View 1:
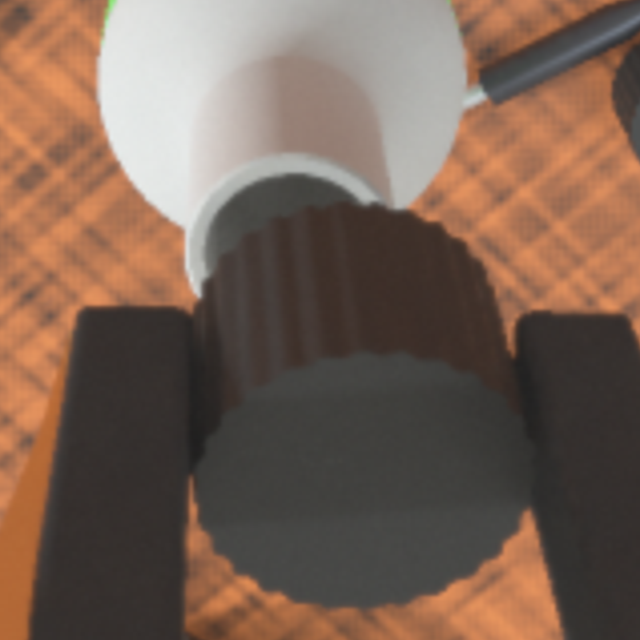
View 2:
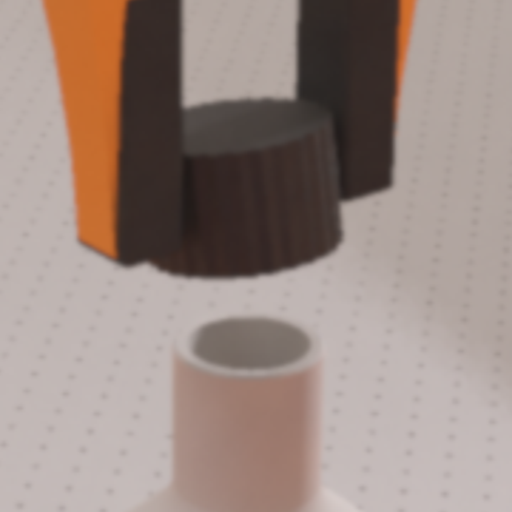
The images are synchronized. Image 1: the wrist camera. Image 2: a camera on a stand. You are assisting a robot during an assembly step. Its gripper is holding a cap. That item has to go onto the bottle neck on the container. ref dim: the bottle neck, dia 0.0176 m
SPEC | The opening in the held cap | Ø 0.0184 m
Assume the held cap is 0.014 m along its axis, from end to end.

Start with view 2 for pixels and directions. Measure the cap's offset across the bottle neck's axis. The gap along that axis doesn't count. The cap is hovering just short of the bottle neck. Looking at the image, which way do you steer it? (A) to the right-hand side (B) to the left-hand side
A

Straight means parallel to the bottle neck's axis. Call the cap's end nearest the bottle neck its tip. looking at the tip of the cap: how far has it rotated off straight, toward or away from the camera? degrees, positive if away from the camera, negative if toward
-5°

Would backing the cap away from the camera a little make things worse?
No

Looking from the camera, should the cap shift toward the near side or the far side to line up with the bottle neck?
Far side

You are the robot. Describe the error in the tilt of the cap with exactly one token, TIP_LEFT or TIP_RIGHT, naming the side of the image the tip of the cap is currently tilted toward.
TIP_RIGHT

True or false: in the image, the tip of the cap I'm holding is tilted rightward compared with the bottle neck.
True

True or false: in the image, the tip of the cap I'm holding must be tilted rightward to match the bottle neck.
False
